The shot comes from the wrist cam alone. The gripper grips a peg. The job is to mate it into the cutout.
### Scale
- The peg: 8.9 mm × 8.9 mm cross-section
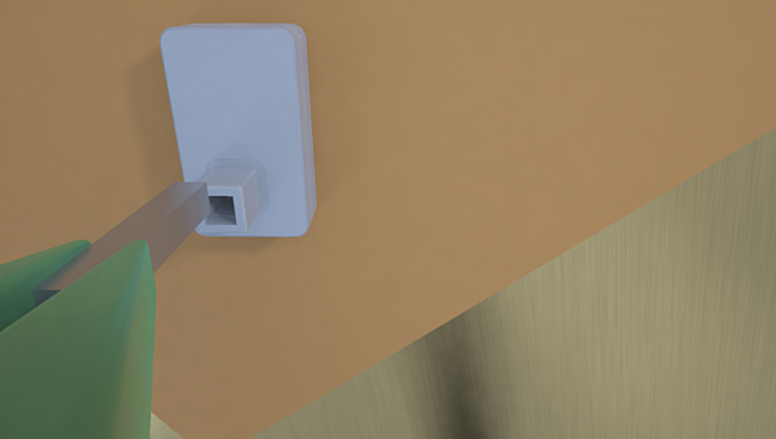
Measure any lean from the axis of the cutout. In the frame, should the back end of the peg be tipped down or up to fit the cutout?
down
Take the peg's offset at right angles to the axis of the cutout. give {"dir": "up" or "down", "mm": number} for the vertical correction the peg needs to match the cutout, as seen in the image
{"dir": "down", "mm": 11}
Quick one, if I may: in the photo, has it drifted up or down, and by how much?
Up, 11 mm
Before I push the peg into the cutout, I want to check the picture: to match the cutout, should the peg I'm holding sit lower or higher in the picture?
lower
